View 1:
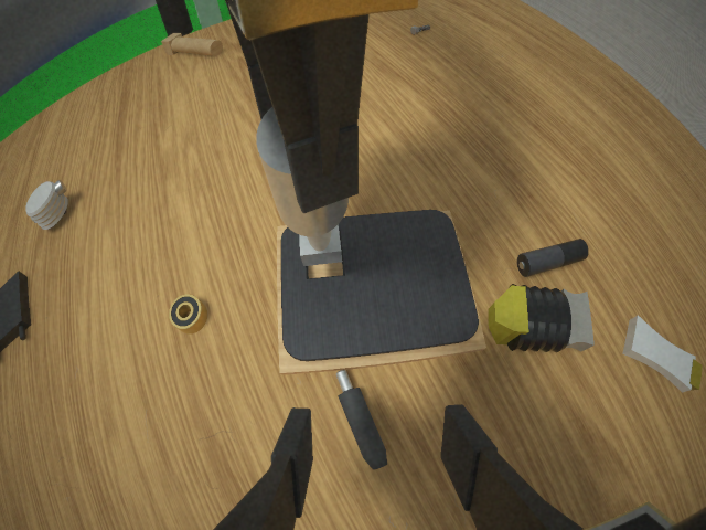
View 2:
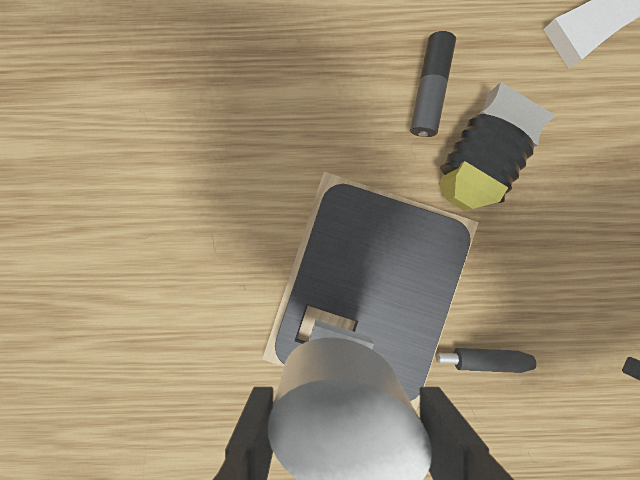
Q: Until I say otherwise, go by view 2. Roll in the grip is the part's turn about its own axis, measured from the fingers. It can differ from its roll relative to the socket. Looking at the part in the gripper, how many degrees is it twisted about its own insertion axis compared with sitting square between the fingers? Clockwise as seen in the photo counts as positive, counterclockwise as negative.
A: 17.4°

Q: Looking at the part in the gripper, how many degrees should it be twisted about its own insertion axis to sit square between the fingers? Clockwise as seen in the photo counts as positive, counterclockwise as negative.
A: -17.4°

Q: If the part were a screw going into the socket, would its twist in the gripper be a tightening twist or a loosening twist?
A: It would be a tightening twist of 17.4 degrees.

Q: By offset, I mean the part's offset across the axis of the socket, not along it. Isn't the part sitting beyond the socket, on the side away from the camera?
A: Yes

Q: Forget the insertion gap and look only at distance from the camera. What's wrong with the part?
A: Too far from the camera.

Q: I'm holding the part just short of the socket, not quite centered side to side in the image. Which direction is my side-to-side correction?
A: Leftward.

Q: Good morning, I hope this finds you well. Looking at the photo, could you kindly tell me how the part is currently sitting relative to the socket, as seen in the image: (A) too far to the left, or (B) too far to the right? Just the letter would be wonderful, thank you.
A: B

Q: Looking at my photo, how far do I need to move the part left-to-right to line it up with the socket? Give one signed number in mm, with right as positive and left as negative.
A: -4 mm
